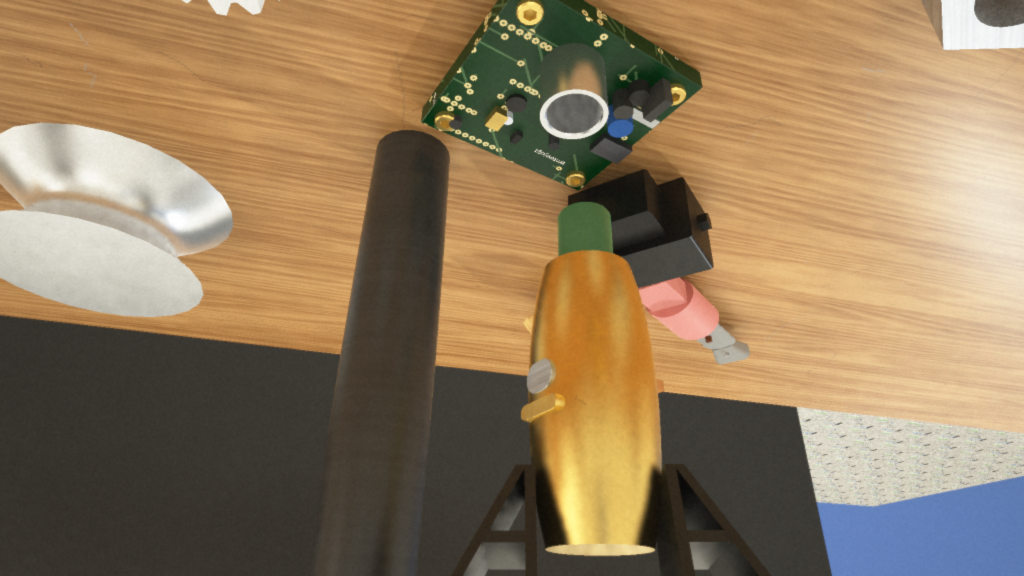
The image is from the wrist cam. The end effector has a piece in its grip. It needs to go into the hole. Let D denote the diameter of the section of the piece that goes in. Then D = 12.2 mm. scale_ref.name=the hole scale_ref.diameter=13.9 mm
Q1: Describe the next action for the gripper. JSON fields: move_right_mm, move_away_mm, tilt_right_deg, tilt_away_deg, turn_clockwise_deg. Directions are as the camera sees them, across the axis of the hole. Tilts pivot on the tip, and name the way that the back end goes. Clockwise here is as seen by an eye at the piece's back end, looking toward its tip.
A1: {"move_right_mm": -1.3, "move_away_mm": -2.4, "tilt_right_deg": 0, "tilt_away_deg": 0, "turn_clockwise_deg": 0}
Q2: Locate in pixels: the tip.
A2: (583, 216)
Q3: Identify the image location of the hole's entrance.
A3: (574, 115)
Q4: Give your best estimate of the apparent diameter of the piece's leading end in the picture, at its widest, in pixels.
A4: 50 px
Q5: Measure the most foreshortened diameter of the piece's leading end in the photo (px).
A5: 29 px
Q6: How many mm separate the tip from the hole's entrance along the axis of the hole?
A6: 29.2 mm
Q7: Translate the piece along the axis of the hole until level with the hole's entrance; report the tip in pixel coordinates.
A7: (579, 121)
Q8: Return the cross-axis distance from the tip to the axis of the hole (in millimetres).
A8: 2.7 mm
